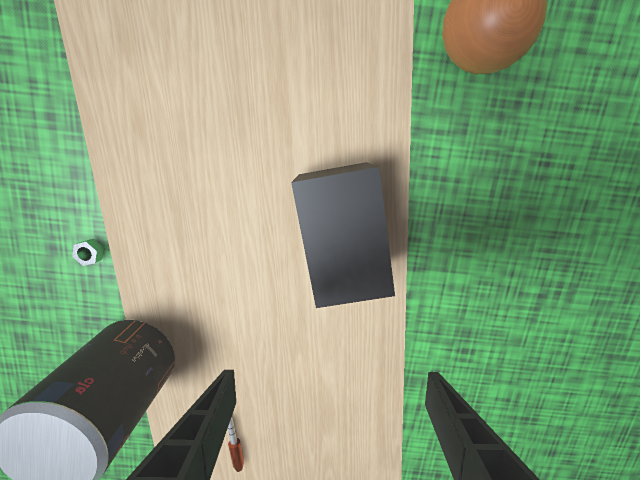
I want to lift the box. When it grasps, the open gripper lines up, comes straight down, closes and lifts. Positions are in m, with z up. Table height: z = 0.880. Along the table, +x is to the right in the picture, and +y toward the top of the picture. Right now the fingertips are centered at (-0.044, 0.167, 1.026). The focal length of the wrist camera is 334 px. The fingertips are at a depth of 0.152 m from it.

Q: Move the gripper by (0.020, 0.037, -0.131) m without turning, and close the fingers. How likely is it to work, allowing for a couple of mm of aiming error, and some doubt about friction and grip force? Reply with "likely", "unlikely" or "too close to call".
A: likely

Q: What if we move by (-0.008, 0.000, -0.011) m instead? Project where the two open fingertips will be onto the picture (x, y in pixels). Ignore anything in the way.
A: (224, 370) and (403, 372)

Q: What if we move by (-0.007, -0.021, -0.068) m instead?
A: (253, 341) and (383, 343)
